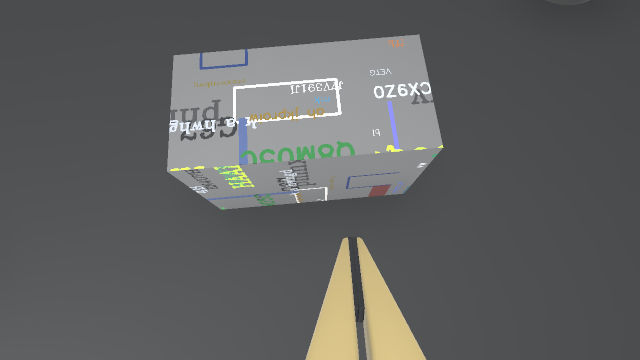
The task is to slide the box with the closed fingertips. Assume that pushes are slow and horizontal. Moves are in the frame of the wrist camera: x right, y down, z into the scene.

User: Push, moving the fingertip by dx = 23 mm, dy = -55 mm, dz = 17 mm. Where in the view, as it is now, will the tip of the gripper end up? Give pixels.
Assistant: [400, 112]

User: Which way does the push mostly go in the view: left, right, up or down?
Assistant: up

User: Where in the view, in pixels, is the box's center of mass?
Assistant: [305, 134]

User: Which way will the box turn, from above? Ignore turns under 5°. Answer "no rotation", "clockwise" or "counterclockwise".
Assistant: counterclockwise

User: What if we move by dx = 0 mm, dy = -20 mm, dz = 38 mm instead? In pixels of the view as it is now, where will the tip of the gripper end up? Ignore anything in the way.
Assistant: [344, 190]

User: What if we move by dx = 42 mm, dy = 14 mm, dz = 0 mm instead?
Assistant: [457, 278]

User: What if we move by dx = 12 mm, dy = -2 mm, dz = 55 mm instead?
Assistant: [363, 221]

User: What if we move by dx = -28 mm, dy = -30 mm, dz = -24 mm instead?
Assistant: [273, 166]

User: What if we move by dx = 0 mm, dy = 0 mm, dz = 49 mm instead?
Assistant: [343, 226]

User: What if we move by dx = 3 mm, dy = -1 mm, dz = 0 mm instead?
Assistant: [360, 241]

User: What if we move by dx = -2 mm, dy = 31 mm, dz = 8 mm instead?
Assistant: [345, 312]

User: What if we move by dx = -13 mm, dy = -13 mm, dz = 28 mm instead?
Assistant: [320, 204]
